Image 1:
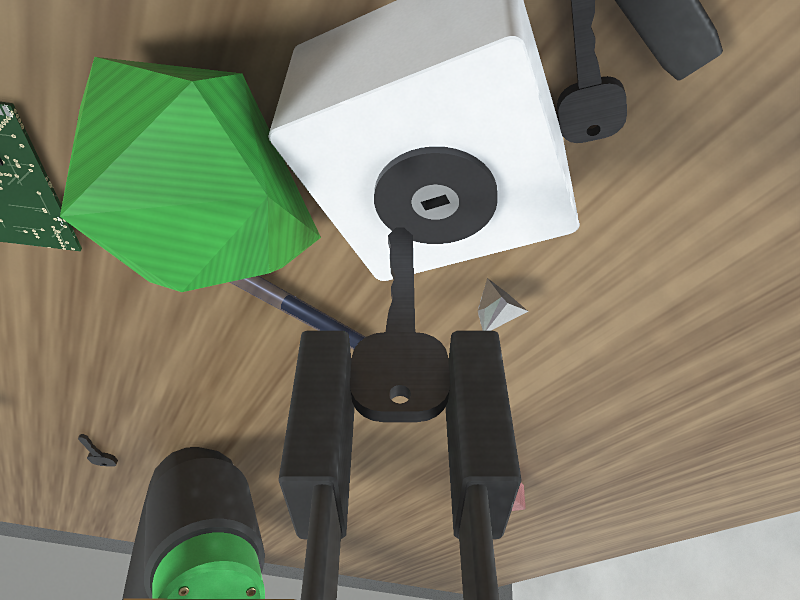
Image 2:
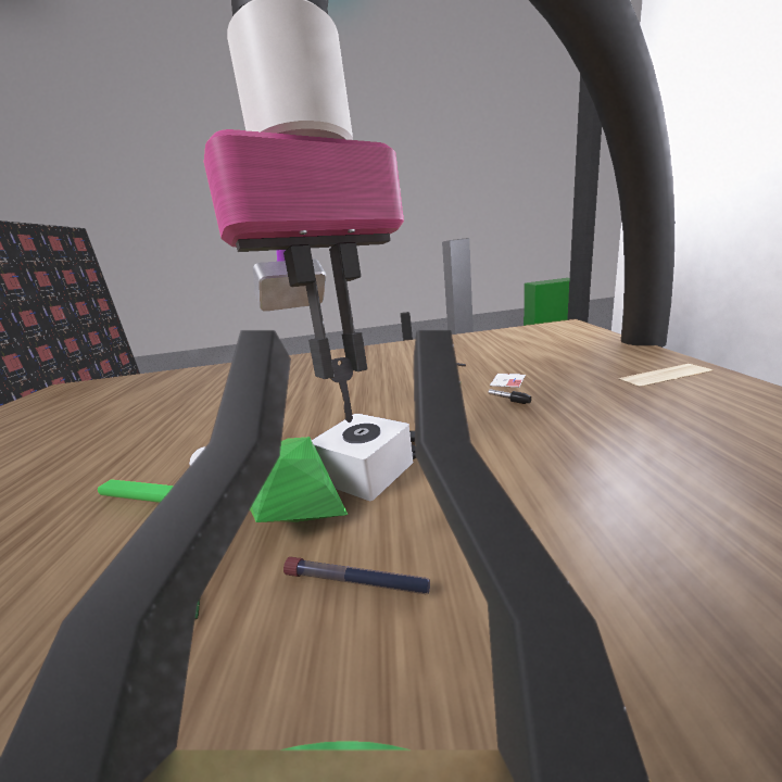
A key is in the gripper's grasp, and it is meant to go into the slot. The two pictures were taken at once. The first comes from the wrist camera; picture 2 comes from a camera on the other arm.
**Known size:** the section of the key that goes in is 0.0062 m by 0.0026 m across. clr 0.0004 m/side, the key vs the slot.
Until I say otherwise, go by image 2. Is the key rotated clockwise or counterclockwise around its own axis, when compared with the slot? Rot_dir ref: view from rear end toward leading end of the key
Clockwise
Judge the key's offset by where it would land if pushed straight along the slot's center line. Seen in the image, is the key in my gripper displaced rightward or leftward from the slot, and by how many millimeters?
Leftward, 8.2 mm
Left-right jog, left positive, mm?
-8.2 mm
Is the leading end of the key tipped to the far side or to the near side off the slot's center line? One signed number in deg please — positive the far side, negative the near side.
-7.8
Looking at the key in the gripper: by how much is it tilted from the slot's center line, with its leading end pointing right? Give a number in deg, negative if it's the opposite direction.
-0.1
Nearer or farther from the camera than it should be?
nearer
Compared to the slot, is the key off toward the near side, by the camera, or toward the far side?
Toward the near side, 2.4 mm.
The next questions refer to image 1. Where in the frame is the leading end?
(399, 231)
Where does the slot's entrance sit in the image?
(435, 202)
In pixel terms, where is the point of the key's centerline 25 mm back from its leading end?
(400, 306)
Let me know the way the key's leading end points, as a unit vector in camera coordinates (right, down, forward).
[0.00, -0.72, 0.69]
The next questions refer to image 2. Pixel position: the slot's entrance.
(361, 431)
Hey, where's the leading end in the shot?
(349, 422)
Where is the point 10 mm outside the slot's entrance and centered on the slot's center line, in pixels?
(359, 420)
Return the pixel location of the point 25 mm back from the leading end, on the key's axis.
(344, 392)
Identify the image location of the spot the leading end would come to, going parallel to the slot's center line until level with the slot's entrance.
(351, 434)
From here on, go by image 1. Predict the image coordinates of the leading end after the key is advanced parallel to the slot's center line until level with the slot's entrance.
(402, 199)
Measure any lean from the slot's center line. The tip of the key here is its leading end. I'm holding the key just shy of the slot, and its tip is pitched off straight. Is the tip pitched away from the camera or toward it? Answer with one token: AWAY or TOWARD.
AWAY
